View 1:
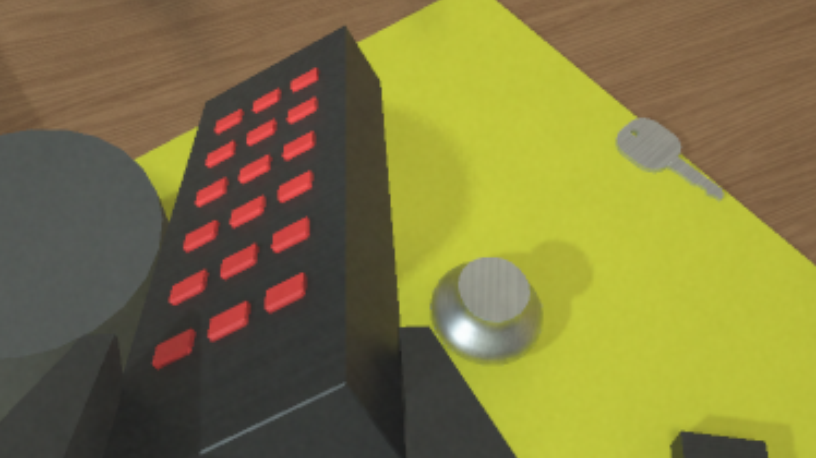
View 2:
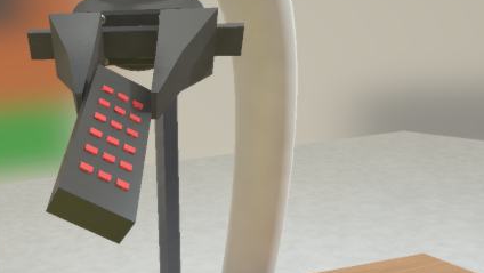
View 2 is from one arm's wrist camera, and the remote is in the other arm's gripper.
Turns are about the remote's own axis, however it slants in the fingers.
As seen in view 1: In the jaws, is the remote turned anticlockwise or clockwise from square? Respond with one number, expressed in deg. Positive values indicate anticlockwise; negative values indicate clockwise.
29
